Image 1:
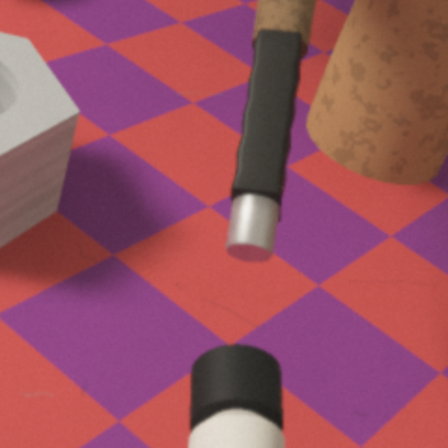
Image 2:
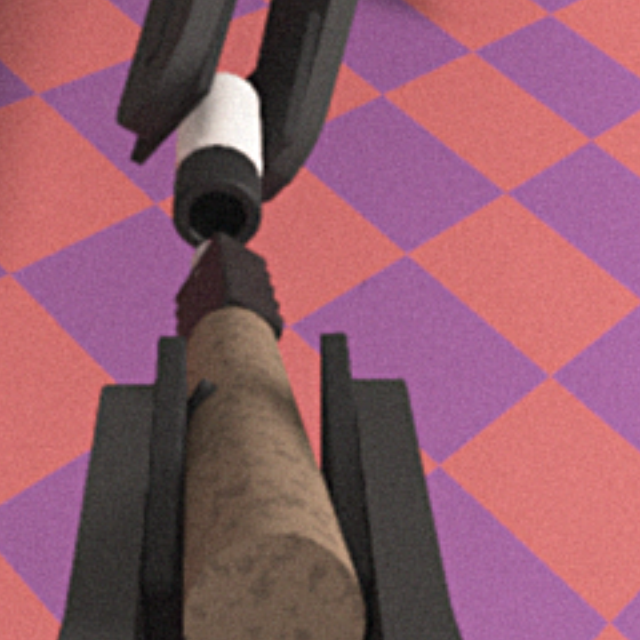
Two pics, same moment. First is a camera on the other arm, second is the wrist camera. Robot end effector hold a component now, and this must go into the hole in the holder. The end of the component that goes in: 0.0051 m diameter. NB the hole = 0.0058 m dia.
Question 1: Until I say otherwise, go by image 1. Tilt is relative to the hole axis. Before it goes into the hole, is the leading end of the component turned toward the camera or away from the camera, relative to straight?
away

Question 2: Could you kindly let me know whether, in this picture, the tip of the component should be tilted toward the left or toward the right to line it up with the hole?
The tip should be tilted toward the right.

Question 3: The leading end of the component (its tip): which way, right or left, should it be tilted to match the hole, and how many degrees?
Right, 9°

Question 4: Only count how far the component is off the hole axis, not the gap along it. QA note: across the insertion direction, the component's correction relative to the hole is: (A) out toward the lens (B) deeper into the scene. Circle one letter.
B

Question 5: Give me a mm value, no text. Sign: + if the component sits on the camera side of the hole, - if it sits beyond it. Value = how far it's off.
3
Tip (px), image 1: (249, 253)
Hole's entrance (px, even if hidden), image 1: (236, 369)
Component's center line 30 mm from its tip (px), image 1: (284, 19)
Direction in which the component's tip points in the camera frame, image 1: [-0.14, 0.89, -0.43]
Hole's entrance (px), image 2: (217, 217)
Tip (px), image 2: (218, 266)
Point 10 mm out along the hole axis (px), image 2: (216, 277)
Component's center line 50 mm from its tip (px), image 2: (251, 476)
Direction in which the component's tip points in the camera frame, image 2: [-0.07, -0.05, 1.00]
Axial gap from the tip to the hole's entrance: 13 mm
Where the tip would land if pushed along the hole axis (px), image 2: (219, 190)
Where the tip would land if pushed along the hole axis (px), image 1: (251, 351)
